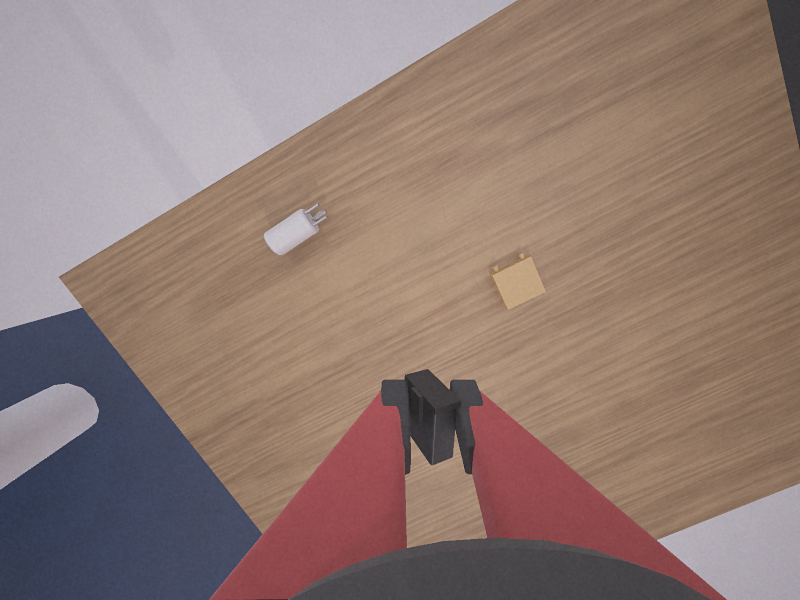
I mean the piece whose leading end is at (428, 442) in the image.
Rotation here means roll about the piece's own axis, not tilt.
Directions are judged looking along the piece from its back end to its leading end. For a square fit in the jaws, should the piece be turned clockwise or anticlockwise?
clockwise

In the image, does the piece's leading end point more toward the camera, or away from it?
away
